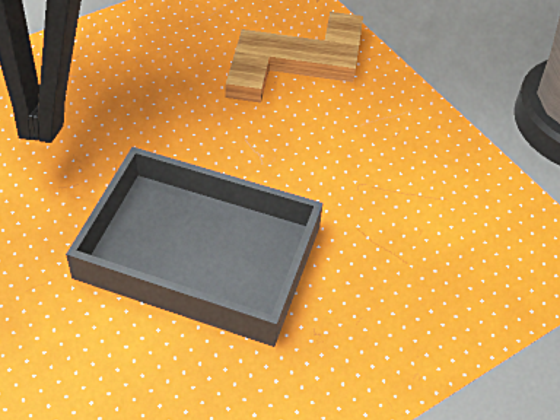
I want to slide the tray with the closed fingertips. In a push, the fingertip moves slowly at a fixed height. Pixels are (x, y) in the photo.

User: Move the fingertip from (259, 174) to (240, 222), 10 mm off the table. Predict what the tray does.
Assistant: It slides, and turns clockwise by about 10° (seen from above).

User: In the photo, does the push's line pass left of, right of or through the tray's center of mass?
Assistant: Right of it

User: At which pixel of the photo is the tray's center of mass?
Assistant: (198, 244)
